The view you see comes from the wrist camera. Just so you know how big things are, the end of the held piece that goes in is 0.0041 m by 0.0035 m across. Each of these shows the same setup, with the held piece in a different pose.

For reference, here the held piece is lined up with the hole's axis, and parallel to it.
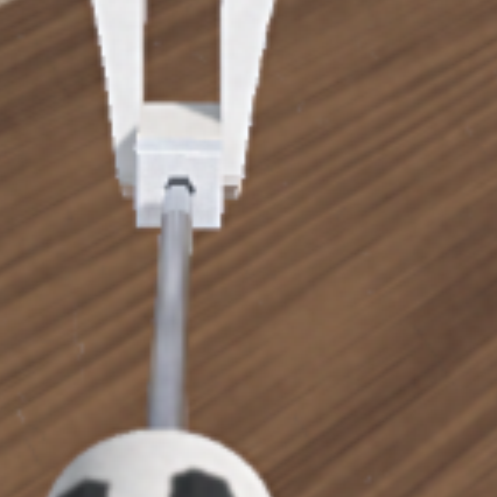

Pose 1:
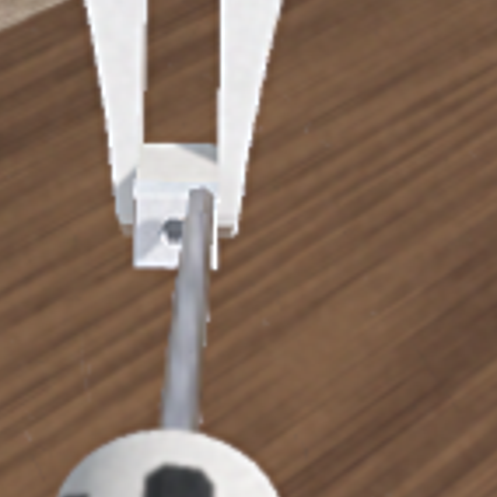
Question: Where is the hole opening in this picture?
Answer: (175, 232)
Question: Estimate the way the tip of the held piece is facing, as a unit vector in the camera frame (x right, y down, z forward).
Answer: [-0.01, -0.45, 0.89]
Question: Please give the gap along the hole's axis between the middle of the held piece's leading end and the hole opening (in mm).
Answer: 5.0

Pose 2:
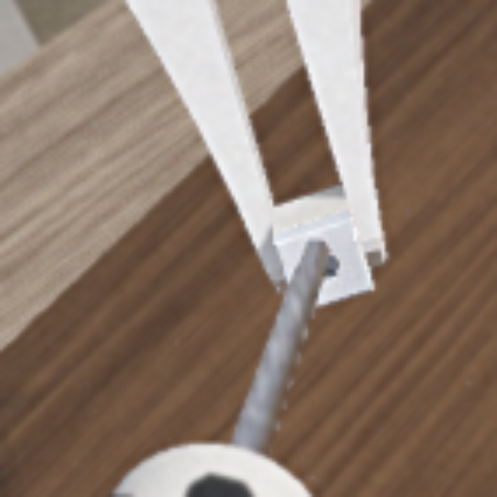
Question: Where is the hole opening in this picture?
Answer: (323, 267)
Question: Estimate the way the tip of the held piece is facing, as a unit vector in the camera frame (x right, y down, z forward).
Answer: [0.14, -0.39, 0.91]
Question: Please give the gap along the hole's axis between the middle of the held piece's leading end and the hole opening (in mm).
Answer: 9.2

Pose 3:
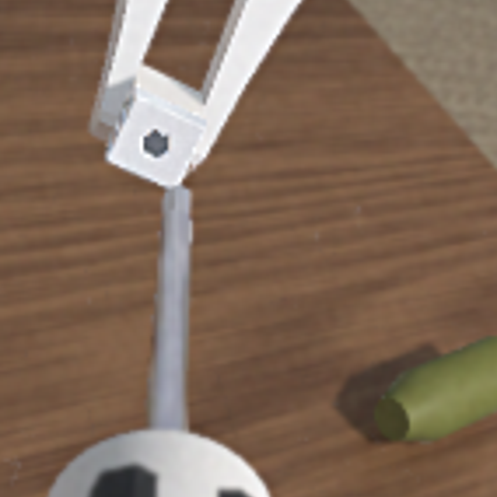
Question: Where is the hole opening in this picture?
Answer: (155, 144)
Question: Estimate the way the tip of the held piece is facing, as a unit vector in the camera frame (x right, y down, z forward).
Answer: [-0.04, -0.46, 0.89]
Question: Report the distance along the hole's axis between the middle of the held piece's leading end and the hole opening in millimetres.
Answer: Unclear when looking along the axis: roughly 11 to 33 mm. A look from the side would help.

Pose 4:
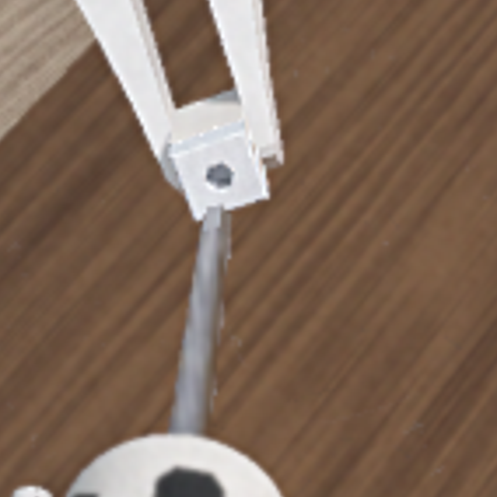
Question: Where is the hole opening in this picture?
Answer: (219, 177)
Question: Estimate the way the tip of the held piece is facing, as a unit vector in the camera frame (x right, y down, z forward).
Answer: [0.01, -0.43, 0.90]
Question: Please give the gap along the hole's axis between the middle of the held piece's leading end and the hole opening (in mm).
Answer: 20.8

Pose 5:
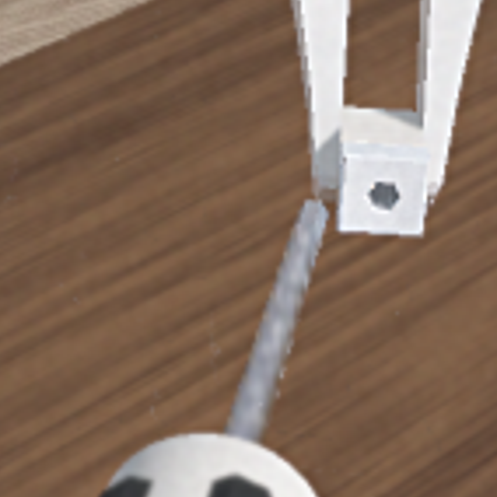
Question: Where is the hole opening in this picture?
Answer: (383, 196)
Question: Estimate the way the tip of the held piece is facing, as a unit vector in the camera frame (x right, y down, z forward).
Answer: [0.13, -0.44, 0.89]
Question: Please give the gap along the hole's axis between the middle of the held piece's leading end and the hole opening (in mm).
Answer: 2.6

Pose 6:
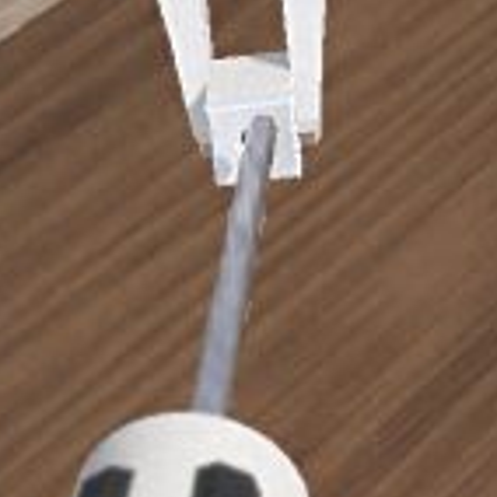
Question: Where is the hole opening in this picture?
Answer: (253, 144)
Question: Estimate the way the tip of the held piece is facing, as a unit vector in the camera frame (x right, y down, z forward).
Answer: [0.07, -0.54, 0.84]
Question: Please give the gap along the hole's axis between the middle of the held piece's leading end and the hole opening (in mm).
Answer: 5.3

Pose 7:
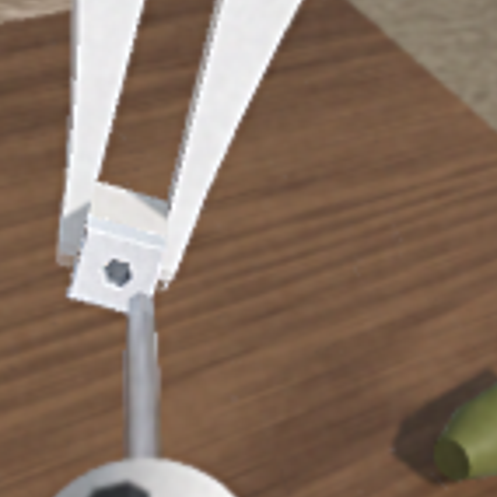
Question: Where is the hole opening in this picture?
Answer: (116, 274)
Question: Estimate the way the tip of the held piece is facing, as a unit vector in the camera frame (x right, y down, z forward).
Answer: [-0.09, -0.32, 0.94]
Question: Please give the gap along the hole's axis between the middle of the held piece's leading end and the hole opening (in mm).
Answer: 8.0
